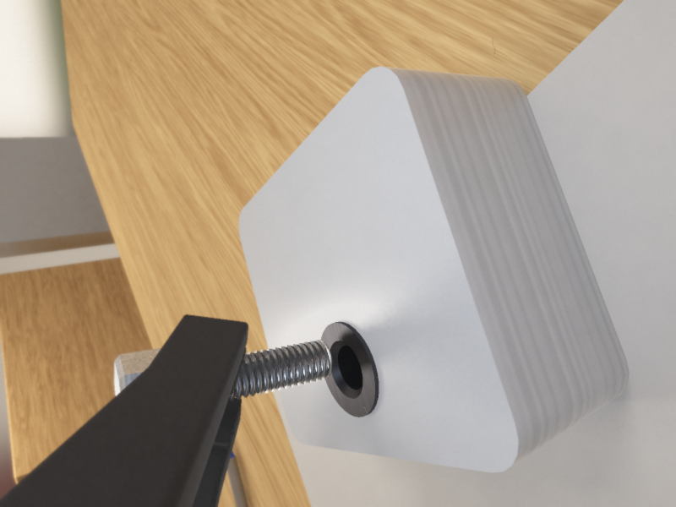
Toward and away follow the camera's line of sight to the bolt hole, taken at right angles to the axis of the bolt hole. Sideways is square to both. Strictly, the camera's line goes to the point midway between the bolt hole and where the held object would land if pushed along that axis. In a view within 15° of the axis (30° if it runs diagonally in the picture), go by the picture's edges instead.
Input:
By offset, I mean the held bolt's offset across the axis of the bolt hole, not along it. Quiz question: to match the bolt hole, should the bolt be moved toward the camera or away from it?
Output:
Toward it
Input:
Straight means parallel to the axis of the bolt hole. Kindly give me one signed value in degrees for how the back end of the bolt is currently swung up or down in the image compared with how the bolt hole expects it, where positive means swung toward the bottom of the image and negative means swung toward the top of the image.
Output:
-6°
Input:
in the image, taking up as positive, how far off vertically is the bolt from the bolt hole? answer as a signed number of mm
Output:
+5.0 mm
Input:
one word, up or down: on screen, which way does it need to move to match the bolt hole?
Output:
down
